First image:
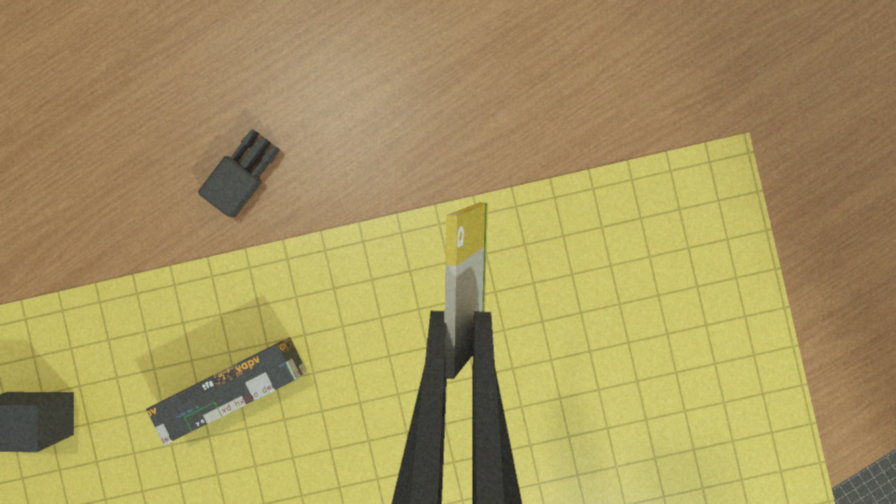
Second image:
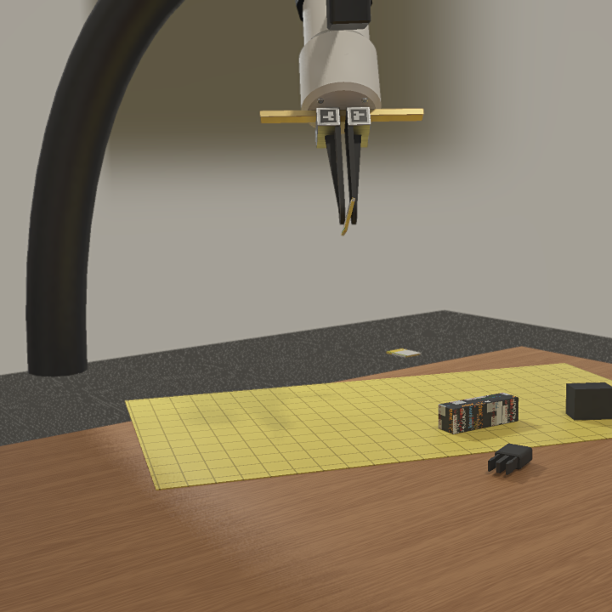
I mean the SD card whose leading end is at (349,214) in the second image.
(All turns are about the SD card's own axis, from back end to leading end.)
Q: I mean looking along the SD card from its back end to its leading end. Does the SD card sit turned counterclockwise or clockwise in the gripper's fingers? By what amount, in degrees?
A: 15.8° counterclockwise
